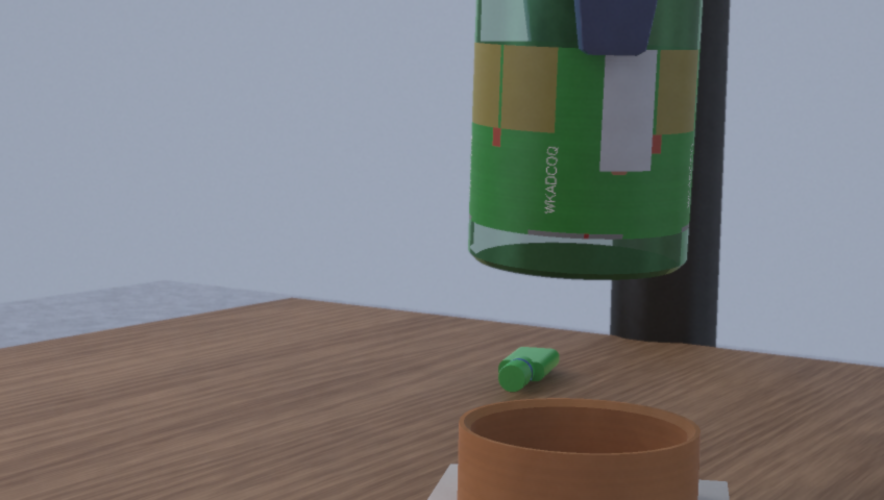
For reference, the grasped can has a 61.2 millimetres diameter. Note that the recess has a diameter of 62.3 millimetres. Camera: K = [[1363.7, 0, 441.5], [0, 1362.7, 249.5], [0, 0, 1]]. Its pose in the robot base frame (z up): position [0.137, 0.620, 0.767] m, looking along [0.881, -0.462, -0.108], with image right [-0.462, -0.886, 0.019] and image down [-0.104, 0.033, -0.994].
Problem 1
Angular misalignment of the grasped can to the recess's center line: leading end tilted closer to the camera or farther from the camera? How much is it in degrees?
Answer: 3.9° farther
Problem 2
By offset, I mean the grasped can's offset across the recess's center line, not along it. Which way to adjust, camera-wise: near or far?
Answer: Far.
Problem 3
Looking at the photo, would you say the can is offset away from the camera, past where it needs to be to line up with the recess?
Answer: No
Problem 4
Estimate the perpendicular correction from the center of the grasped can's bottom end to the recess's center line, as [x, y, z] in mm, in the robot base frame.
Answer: [1.5, -3.5, 0.0]
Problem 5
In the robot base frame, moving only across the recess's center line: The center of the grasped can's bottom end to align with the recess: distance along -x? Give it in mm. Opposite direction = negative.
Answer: -1.5
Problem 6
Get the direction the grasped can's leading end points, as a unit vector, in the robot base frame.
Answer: [0.07, -0.02, -1.00]
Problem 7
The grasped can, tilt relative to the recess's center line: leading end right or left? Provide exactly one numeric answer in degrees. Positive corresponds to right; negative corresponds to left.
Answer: -1.0
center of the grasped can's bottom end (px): (576, 259)
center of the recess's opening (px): (578, 423)
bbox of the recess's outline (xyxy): [470, 400, 687, 451]
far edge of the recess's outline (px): (579, 400)
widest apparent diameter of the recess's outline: 217 px
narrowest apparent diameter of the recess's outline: 50 px
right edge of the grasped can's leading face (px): (678, 264)
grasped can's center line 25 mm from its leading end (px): (580, 171)
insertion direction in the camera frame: [-0.02, 0.99, 0.11]
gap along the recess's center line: 47.8 mm
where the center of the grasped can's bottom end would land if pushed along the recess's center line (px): (571, 426)
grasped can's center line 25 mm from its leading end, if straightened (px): (578, 171)
